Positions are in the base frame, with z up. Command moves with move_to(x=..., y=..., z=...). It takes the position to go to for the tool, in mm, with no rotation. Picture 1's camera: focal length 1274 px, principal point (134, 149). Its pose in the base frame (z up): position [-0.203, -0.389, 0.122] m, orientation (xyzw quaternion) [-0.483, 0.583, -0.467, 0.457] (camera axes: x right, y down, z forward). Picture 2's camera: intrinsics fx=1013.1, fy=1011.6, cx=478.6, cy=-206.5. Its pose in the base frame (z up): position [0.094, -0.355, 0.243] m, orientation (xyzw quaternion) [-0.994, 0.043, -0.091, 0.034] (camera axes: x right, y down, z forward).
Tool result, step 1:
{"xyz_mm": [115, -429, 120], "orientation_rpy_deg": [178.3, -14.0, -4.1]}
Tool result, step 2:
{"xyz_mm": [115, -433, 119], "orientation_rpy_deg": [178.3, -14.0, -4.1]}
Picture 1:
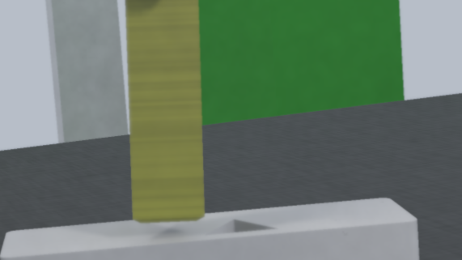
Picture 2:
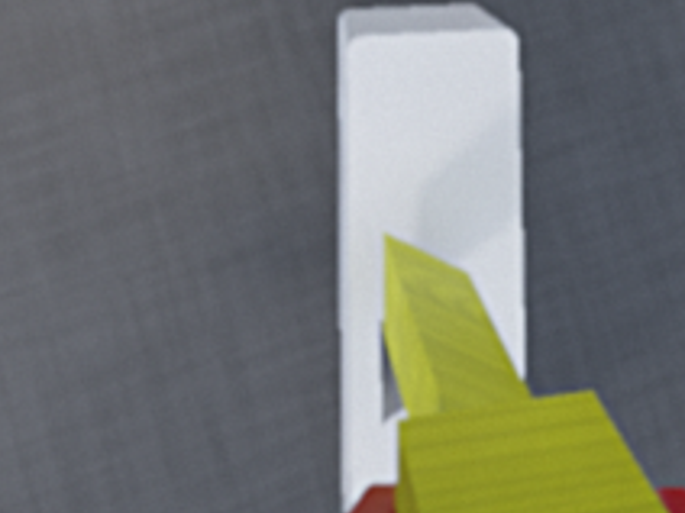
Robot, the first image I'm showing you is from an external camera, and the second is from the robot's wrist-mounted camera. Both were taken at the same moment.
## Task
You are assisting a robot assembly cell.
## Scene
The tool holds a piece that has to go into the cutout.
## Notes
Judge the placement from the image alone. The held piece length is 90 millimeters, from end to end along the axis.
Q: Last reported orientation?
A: [178.3, -14.0, -4.1]

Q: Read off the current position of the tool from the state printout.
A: [115, -433, 119]
